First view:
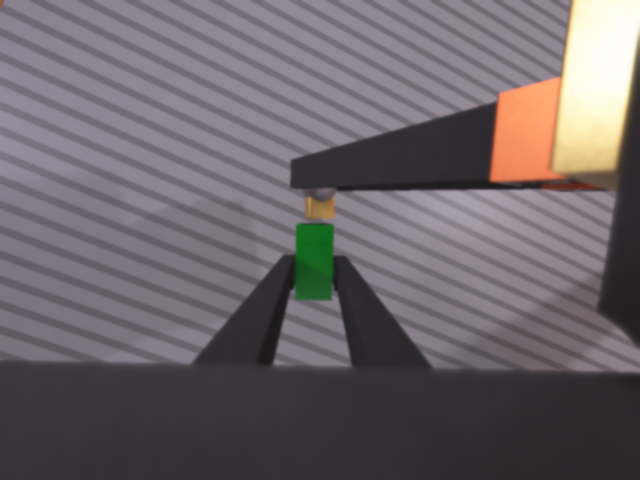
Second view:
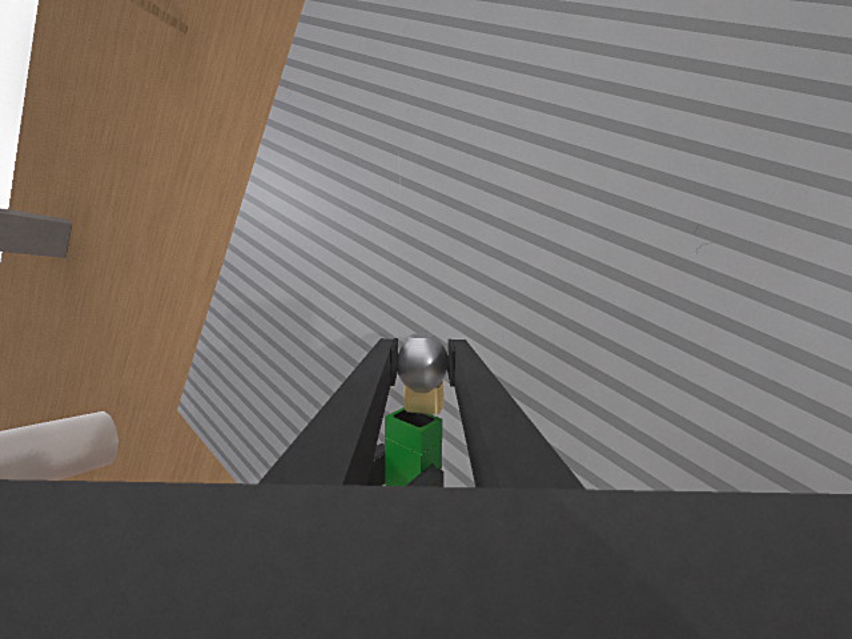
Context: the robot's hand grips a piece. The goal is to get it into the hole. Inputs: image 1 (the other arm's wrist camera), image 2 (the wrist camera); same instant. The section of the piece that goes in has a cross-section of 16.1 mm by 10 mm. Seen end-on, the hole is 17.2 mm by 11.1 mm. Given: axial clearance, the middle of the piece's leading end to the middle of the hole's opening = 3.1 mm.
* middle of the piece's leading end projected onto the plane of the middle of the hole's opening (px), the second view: (424, 415)
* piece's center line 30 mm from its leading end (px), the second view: (421, 343)
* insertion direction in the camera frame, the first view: [-0.02, 0.99, 0.13]

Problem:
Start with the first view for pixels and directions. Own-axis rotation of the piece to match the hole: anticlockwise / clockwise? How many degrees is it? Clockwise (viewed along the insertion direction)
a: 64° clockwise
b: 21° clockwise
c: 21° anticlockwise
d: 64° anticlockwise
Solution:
b

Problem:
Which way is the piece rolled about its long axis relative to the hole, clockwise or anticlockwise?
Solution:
anticlockwise

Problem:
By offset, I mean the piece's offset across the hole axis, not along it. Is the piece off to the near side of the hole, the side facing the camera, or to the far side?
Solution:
far

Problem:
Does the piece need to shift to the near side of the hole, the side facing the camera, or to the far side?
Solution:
near
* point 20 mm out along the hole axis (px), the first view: (316, 188)
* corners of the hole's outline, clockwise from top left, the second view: (390, 416), (407, 407), (436, 419), (420, 428)
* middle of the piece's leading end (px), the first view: (319, 218)
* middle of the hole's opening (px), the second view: (413, 417)
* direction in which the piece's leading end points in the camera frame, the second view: [0.04, 0.98, 0.18]

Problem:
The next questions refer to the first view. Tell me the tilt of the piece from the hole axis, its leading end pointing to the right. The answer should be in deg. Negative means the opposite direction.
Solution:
3

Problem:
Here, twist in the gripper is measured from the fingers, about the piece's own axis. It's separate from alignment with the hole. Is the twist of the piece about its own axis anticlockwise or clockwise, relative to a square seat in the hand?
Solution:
clockwise
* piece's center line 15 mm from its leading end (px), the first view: (319, 192)

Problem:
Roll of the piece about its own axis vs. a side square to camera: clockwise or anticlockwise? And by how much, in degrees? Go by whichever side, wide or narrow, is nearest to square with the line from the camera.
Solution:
anticlockwise, 20°
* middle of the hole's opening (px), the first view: (315, 224)
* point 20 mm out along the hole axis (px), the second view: (413, 374)
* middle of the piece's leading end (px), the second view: (424, 408)
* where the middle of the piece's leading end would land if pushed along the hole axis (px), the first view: (319, 223)

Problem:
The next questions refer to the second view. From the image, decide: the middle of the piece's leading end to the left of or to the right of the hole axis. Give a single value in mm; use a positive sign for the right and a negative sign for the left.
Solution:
4.8

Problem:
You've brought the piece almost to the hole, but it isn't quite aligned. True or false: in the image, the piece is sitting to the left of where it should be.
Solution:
False

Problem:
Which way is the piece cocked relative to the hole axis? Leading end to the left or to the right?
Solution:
right
